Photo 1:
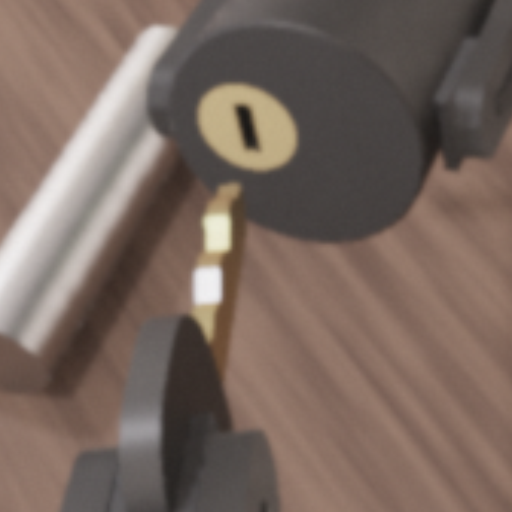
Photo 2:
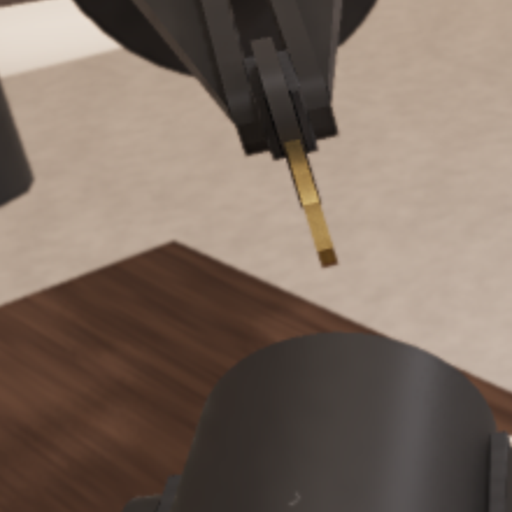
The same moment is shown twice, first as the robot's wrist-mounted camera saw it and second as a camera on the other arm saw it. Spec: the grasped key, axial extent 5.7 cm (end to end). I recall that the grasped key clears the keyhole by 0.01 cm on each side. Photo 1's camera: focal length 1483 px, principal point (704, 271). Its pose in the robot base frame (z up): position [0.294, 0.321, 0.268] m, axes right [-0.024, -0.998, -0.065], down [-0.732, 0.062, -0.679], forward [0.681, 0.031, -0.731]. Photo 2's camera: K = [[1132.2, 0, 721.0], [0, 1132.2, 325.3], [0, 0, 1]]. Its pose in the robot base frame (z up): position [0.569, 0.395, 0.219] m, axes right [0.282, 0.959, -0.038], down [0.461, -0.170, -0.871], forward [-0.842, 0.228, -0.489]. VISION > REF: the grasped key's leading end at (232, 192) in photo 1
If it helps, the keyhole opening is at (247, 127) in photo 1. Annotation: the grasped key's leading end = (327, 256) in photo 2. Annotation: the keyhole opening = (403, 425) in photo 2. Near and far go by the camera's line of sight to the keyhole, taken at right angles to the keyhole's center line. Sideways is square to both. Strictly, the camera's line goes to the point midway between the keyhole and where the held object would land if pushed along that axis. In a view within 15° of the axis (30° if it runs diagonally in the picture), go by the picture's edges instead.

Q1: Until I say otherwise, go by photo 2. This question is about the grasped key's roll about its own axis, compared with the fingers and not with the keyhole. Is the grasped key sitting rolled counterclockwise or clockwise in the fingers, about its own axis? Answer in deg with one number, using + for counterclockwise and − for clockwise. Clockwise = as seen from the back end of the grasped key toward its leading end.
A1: 0

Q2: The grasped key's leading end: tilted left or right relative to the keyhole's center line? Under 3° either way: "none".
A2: Right

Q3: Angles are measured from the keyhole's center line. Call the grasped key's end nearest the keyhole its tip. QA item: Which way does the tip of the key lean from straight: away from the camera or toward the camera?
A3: The tip leans 7° toward the camera.

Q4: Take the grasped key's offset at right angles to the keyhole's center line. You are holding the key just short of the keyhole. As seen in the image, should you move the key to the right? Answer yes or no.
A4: Yes

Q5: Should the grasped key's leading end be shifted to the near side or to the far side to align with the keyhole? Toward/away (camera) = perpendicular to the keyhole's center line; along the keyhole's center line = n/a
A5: Far side
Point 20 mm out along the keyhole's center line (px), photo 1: (187, 215)
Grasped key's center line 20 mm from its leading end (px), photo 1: (213, 303)
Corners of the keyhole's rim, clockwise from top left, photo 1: (232, 103), (251, 104), (262, 151), (244, 150)
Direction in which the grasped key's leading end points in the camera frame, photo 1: [-0.15, -0.62, 0.77]
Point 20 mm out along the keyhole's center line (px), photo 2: (414, 327)
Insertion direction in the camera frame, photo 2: [0.14, 0.61, -0.78]
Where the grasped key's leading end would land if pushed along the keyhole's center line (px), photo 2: (298, 382)
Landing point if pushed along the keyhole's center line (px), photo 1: (310, 73)

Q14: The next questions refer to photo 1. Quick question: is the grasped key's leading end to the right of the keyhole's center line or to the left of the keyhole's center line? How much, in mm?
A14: 3 mm right

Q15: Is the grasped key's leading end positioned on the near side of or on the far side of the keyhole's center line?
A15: Near side

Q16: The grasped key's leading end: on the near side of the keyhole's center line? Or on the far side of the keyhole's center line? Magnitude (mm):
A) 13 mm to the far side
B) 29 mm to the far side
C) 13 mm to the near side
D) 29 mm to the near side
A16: C
